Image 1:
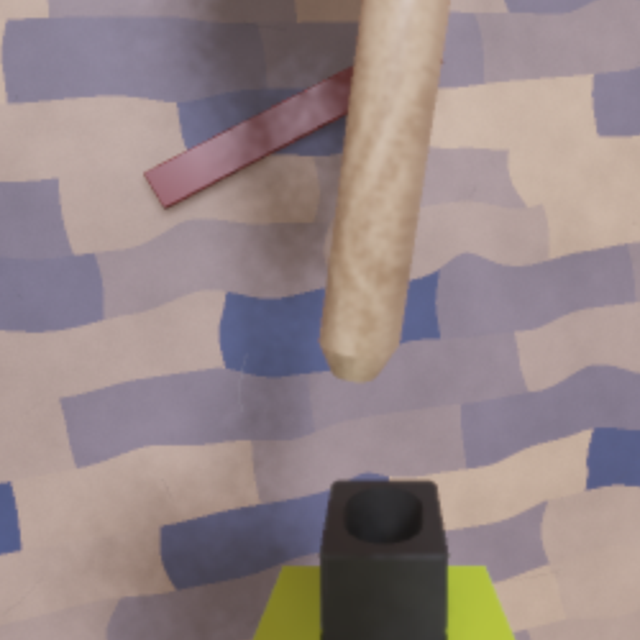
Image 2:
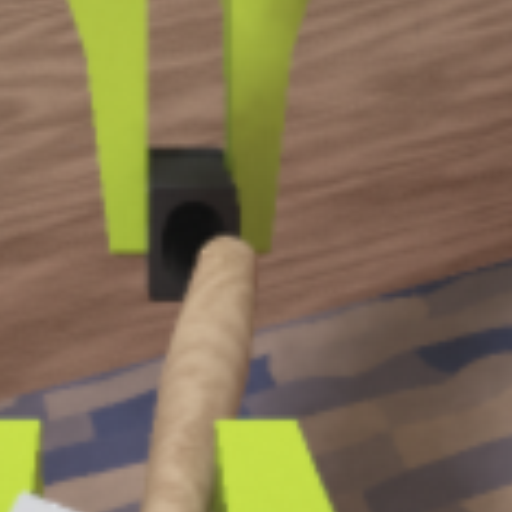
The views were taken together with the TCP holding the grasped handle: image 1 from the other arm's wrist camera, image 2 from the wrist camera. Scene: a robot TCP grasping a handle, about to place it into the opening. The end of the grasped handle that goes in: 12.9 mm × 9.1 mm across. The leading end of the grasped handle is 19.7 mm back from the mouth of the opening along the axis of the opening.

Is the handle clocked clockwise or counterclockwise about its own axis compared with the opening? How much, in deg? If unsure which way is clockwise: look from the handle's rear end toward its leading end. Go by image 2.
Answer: Clockwise, 17°
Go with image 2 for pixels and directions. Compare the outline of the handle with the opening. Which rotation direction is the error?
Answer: Clockwise
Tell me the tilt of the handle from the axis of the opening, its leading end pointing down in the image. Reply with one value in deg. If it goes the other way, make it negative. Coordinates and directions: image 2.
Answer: 1
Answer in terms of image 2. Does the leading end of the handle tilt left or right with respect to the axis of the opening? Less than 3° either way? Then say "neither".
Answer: Right
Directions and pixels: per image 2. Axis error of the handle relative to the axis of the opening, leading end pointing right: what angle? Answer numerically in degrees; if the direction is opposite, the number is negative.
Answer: 8
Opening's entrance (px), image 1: (383, 513)
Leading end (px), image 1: (356, 372)
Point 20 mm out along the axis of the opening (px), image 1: (383, 370)
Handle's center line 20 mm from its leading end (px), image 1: (377, 219)
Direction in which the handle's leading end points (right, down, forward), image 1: [-0.14, 0.97, 0.18]
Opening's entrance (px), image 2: (193, 244)
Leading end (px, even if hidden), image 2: (225, 273)
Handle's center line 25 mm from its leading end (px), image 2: (215, 321)
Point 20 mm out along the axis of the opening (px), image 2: (201, 274)
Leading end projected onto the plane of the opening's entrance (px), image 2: (215, 243)
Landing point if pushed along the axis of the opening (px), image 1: (357, 513)
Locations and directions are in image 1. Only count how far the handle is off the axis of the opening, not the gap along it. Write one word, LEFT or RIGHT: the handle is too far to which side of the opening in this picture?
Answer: LEFT
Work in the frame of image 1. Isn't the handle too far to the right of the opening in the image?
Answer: No
